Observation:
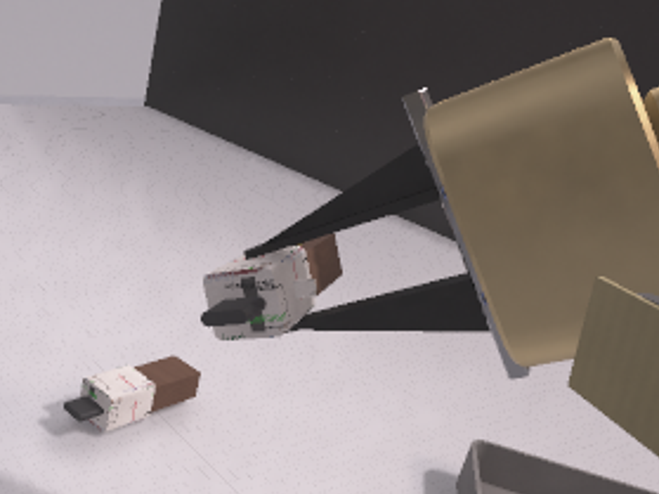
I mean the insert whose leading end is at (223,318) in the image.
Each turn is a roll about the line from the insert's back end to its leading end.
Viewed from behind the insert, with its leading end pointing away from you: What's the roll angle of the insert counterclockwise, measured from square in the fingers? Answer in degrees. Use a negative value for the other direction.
9
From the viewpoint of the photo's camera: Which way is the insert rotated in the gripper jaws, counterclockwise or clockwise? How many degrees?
Clockwise, 9°
